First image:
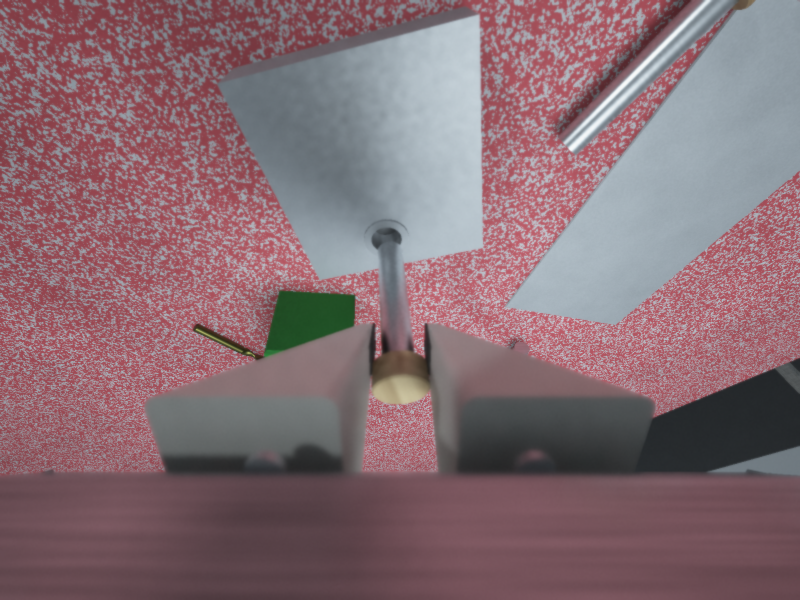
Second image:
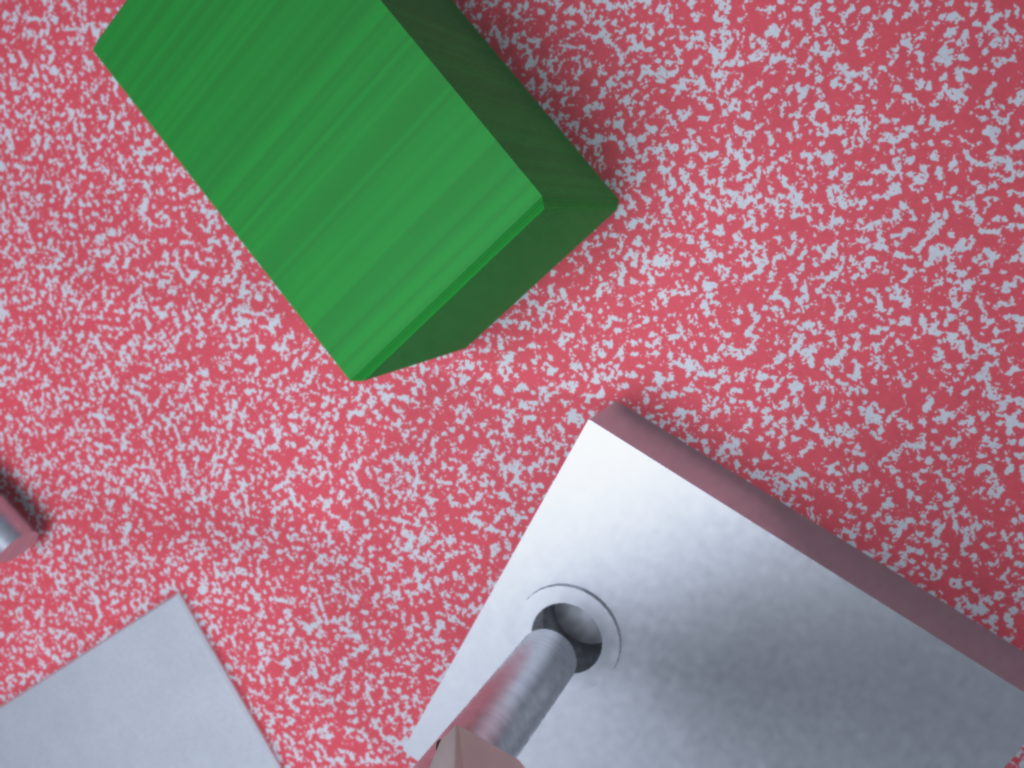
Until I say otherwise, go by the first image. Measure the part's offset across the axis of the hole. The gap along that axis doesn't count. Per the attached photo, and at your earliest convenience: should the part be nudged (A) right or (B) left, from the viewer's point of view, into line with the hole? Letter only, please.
B
